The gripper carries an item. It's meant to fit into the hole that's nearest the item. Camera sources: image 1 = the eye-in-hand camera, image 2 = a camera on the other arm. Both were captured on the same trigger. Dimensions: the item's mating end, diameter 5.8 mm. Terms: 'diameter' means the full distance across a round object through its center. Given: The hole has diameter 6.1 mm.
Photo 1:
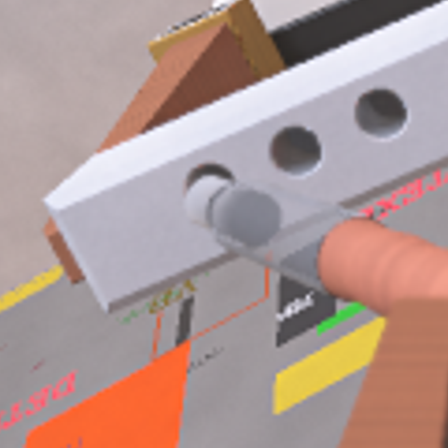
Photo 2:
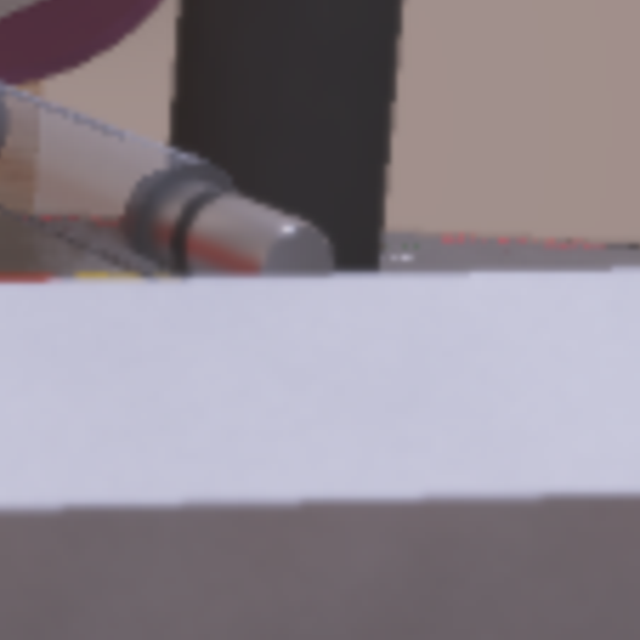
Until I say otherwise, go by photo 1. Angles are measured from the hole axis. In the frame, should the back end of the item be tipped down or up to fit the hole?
down
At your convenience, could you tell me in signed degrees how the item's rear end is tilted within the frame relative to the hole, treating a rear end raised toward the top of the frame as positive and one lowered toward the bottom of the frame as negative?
+5.4°
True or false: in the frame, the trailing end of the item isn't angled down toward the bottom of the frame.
True
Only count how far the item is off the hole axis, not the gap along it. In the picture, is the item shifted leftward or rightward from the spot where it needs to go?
It's shifted rightward.
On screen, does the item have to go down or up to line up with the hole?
Down
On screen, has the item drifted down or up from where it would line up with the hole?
Up
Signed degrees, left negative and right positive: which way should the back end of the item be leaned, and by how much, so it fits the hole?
-34.2°
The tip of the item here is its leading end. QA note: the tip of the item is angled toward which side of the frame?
Left
